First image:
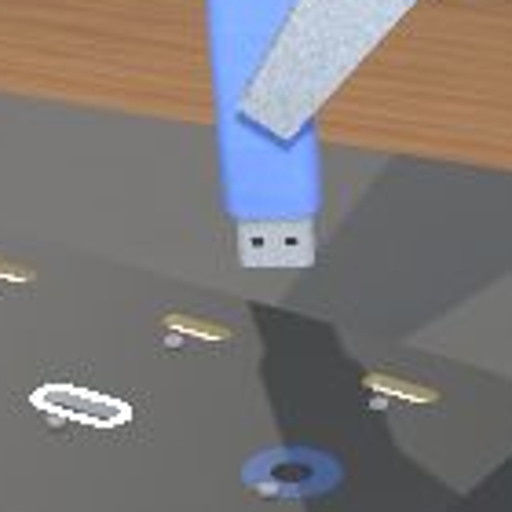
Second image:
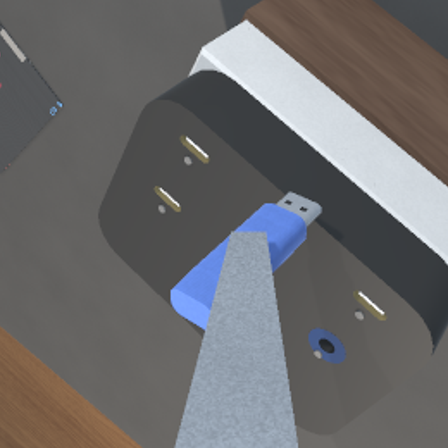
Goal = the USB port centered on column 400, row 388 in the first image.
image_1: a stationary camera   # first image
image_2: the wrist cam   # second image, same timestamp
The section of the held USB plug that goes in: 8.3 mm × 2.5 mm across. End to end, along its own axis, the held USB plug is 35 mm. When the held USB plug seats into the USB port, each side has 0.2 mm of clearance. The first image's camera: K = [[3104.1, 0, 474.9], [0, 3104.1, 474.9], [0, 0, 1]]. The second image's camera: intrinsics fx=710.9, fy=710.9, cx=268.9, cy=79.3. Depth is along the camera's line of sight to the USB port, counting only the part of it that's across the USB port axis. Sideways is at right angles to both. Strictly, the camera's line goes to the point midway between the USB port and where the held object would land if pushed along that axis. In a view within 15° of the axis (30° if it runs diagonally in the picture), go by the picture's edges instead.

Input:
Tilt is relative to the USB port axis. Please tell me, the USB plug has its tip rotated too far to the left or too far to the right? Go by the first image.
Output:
Too far to the right.

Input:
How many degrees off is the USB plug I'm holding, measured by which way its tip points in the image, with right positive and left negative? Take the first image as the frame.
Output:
3.5°

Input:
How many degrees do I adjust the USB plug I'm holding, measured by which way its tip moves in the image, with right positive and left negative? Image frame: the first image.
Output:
-3.5°

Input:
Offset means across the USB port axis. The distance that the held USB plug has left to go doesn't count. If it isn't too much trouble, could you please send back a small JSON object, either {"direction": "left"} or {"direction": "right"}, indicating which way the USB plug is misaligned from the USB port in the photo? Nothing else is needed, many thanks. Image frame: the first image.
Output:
{"direction": "left"}

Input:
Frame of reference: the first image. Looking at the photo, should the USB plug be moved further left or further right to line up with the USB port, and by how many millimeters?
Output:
Further right, 13 mm

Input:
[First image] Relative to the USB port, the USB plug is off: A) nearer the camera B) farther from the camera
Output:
B

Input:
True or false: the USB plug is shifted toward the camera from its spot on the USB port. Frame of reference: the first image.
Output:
False

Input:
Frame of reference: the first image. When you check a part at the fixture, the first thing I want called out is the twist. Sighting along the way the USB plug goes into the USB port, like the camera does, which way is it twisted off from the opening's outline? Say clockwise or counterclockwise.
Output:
counterclockwise

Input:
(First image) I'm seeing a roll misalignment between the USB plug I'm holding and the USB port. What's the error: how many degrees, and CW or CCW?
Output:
27.6° CCW
